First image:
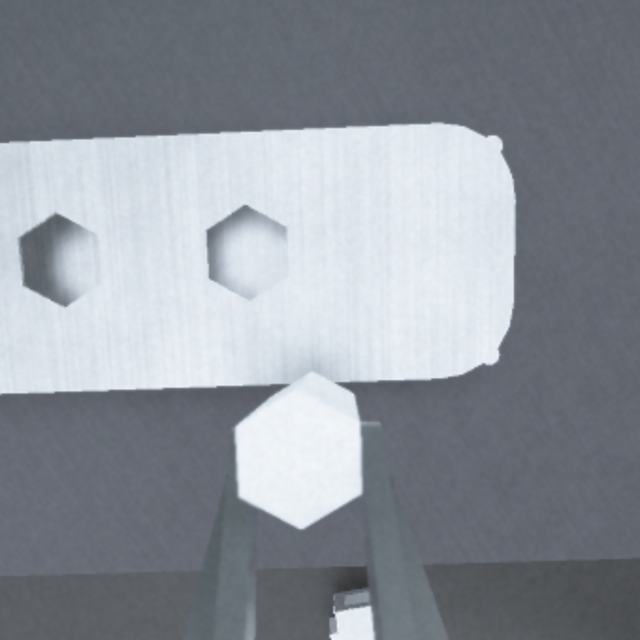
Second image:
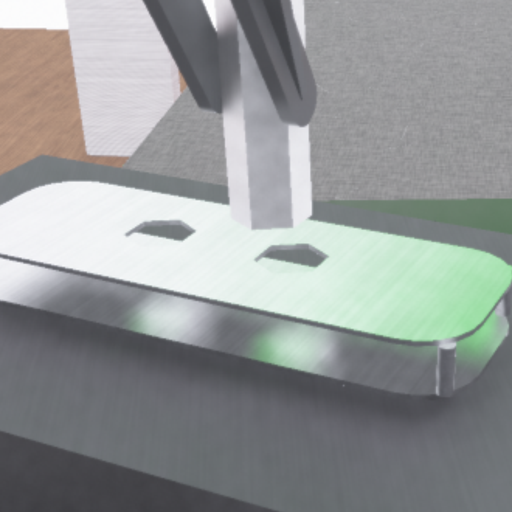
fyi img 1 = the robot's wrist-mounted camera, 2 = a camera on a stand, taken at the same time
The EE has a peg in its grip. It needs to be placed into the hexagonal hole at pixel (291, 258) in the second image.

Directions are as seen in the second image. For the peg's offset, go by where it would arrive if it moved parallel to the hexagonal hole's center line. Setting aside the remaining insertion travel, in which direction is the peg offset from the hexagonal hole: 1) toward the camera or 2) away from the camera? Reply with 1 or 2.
1
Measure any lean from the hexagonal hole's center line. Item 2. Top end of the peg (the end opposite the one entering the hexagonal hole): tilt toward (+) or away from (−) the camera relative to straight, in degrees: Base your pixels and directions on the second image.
-3°
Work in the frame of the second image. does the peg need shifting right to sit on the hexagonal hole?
yes
